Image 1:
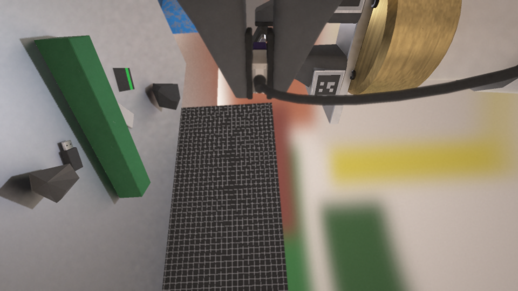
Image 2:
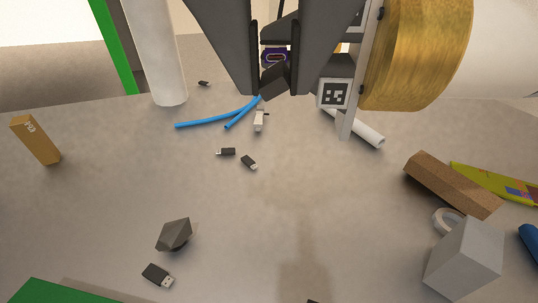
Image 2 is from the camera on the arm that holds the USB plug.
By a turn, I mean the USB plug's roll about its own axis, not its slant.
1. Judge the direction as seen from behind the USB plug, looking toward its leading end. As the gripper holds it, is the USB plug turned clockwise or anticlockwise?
Anticlockwise
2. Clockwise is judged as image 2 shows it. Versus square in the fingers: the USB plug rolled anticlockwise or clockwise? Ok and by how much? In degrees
31° anticlockwise
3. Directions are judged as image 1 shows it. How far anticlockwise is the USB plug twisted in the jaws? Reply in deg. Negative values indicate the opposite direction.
-31
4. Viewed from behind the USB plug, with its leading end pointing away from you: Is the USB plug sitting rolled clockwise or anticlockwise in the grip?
Anticlockwise
